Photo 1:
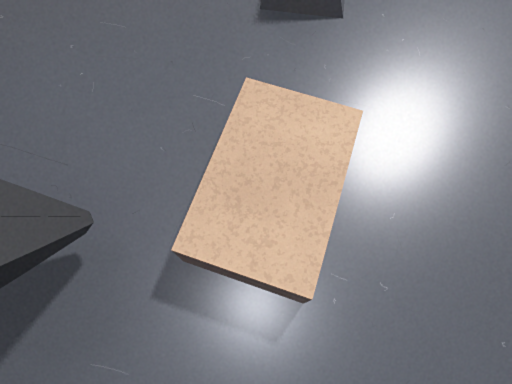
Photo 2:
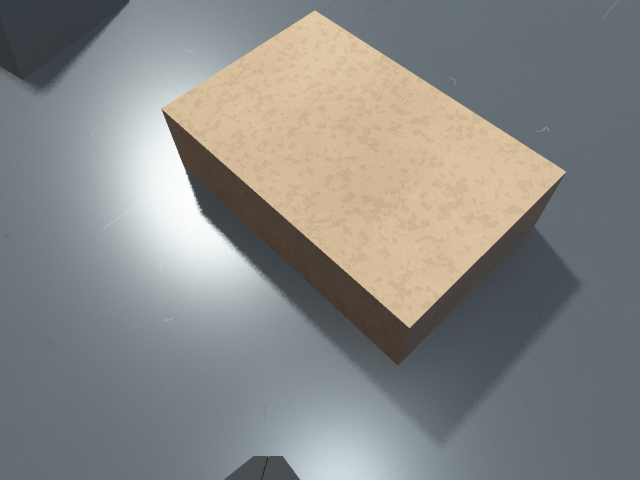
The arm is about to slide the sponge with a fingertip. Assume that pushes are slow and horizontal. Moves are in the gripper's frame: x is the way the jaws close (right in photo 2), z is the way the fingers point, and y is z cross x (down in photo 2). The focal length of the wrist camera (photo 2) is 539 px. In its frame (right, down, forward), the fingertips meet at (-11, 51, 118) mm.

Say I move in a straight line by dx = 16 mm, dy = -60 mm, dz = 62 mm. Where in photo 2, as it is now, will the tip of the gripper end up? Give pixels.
(336, 163)

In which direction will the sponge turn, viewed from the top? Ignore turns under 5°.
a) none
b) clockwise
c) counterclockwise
a
